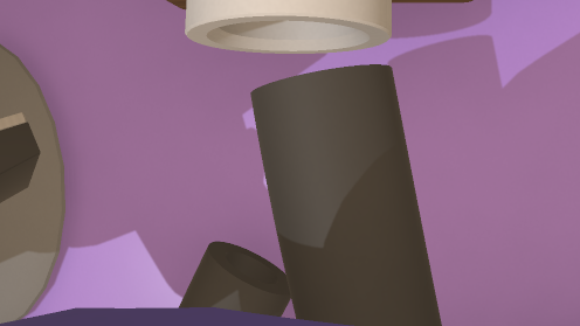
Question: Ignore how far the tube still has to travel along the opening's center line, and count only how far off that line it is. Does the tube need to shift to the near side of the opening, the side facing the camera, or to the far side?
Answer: far
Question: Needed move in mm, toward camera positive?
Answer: -2.0 mm
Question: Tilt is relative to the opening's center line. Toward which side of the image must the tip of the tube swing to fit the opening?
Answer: Right
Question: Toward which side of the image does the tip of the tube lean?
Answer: Left
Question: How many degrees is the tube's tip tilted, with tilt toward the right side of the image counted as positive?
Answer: -10.7°
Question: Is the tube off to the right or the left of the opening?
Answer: It's off to the right.
